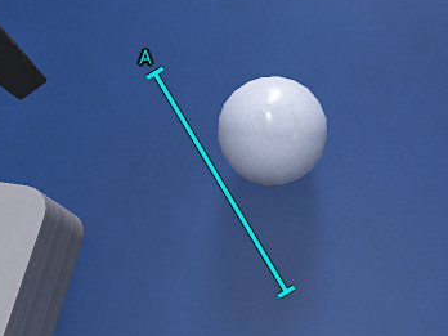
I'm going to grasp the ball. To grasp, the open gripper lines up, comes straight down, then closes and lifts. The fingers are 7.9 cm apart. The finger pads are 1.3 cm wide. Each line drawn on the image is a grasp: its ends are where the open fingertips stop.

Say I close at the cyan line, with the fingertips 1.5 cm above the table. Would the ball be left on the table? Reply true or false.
true
